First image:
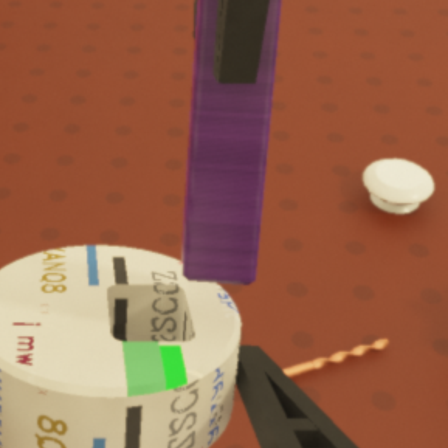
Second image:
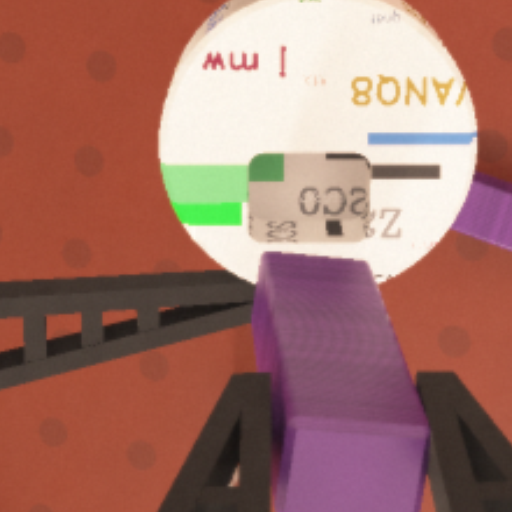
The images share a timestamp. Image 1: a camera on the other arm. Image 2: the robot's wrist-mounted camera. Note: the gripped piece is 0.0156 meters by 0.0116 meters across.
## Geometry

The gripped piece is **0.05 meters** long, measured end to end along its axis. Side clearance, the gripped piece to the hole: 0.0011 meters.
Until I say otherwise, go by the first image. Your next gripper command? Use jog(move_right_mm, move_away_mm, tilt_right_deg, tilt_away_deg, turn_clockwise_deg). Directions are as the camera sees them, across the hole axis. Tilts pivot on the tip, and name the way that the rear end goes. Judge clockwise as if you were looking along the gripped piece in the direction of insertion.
jog(-10.5, -1.8, 0, -4, -7)

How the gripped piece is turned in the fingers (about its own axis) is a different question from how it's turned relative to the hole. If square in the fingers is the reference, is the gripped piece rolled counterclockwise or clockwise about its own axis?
Clockwise
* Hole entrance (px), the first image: (149, 311)
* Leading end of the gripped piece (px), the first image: (216, 264)
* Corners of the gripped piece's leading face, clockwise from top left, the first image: (187, 245), (243, 249), (249, 285), (187, 281)
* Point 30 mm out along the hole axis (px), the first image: (159, 145)
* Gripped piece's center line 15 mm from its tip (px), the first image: (223, 178)
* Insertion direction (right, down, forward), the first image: [-0.03, 0.93, 0.36]
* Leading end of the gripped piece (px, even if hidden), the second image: (310, 291)
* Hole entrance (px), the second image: (309, 198)
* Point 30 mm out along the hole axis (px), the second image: (315, 275)
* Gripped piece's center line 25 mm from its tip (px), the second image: (329, 370)
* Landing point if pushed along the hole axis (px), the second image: (308, 268)
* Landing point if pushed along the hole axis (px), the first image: (212, 311)

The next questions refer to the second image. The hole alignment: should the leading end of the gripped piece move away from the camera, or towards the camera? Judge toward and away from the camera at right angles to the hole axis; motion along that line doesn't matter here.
Towards

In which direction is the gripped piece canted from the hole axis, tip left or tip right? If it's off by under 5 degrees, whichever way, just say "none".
none

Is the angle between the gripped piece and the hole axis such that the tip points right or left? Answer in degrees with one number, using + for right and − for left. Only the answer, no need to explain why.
-4

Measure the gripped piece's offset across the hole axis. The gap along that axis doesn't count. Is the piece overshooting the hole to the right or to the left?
left

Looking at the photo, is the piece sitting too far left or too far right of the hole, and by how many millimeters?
Too far left, 0.9 mm
